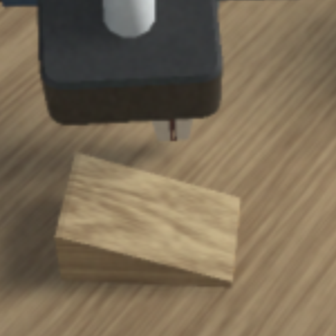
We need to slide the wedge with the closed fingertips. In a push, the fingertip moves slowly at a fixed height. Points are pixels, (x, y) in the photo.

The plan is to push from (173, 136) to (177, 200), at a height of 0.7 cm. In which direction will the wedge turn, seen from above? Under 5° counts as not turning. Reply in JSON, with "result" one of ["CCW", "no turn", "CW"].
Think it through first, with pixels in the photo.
In the photo, it goes mostly down.
The center of mass is at (132, 225).
The push's line passes right of the center of mass.
Pushing down, right of the center of mass, turns it clockwise.
Answer: {"result": "CW"}
